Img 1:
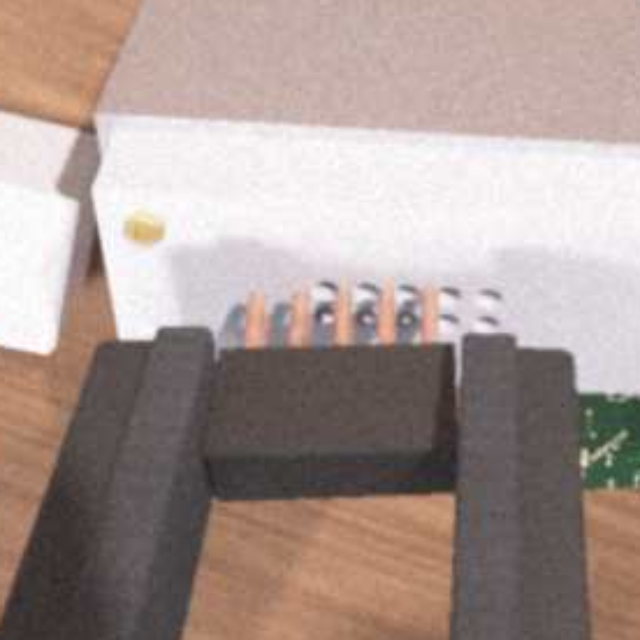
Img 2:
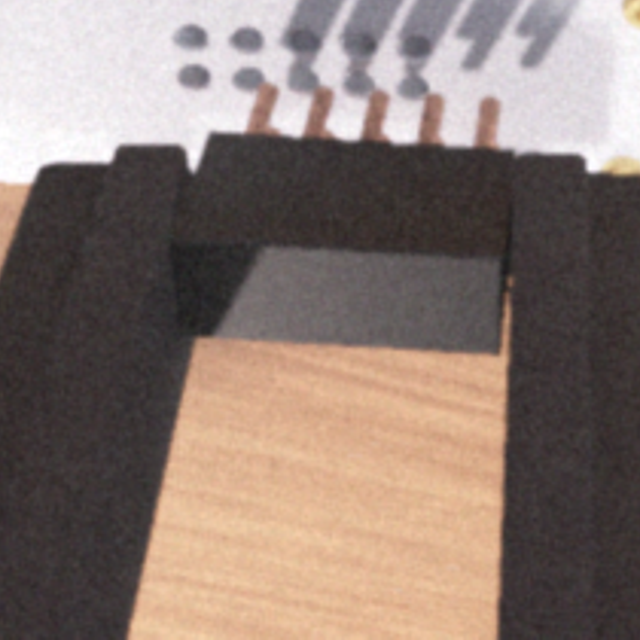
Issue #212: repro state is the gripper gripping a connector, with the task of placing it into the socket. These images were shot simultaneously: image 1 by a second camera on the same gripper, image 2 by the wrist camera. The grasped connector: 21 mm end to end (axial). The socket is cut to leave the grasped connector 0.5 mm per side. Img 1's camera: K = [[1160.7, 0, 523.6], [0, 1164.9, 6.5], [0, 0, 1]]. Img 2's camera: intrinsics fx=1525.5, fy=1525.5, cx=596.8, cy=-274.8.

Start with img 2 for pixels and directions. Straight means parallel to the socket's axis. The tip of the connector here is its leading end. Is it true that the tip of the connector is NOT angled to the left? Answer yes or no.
yes
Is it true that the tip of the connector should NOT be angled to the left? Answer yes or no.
no
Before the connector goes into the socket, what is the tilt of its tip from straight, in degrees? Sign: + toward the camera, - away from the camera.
-6°
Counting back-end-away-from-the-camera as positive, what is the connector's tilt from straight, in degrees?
-6 degrees
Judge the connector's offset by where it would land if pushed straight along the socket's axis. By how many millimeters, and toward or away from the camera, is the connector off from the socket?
2.8 mm away from the camera.
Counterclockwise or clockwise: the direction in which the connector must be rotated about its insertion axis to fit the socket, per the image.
clockwise
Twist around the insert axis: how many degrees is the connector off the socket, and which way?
2°, counterclockwise
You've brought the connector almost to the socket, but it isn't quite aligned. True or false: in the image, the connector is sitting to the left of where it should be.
False
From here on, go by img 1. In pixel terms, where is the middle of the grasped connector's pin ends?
(345, 304)
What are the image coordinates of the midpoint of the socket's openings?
(406, 308)
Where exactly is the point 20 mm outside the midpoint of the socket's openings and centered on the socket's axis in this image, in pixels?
(393, 452)
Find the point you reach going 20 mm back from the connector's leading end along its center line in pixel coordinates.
(335, 465)
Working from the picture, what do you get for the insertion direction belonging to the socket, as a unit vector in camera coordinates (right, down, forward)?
[-0.01, -0.59, 0.80]
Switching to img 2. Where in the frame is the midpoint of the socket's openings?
(304, 63)
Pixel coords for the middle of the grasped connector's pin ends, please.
(380, 119)
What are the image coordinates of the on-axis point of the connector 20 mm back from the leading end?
(340, 287)
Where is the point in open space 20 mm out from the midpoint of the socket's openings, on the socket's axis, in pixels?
(268, 243)
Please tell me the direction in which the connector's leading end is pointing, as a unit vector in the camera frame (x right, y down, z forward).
[0.03, -0.45, 0.89]
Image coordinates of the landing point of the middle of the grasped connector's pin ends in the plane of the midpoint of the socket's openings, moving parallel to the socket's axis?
(383, 95)
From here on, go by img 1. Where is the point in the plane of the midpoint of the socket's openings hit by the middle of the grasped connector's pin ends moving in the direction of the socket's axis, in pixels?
(347, 285)
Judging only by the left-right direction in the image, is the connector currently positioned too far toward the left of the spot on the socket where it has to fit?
Yes
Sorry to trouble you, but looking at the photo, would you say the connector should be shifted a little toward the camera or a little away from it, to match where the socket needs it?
away
